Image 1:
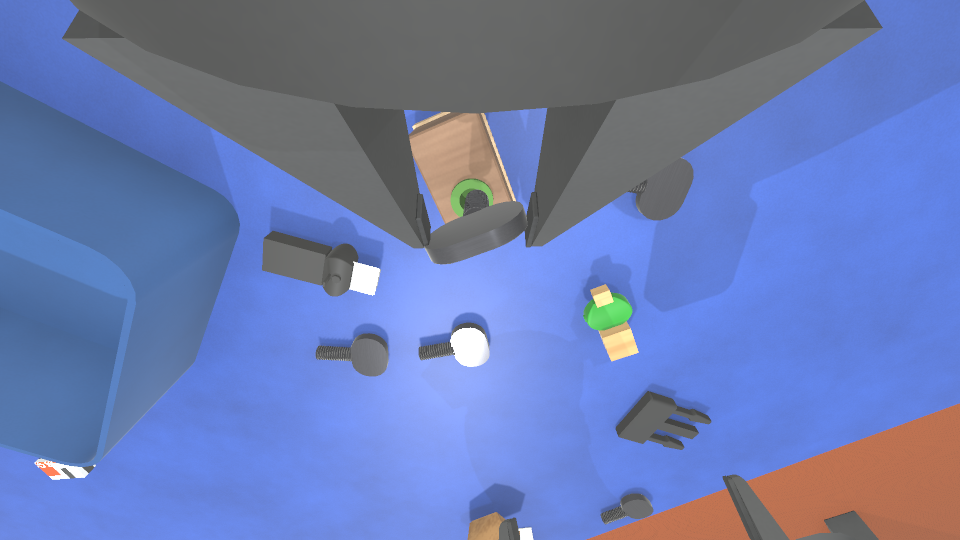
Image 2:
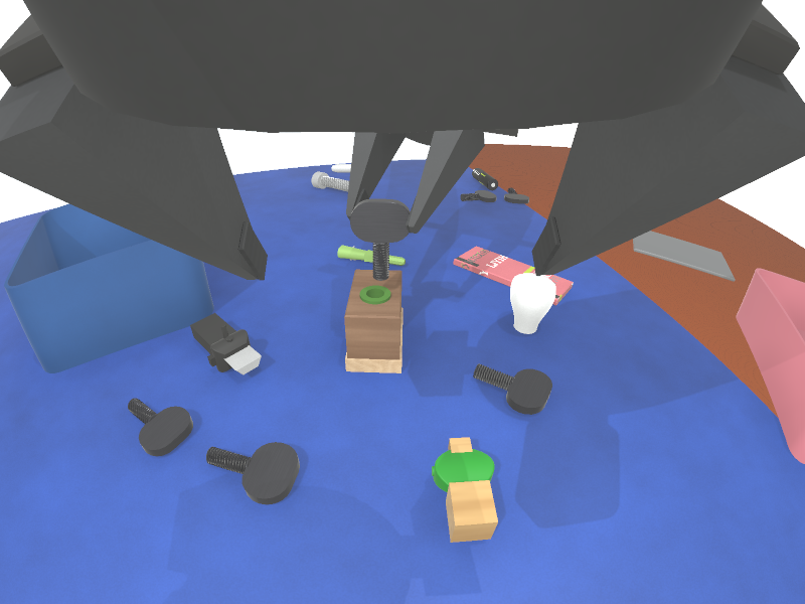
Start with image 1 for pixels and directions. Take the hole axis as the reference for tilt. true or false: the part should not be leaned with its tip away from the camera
true

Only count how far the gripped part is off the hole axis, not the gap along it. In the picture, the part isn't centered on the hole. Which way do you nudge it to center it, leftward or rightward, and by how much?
Leftward, 1.8 mm

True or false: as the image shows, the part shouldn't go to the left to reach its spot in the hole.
False

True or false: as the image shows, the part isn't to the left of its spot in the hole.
True

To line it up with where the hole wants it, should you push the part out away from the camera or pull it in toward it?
Push out

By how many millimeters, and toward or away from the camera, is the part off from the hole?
2.8 mm toward the camera.
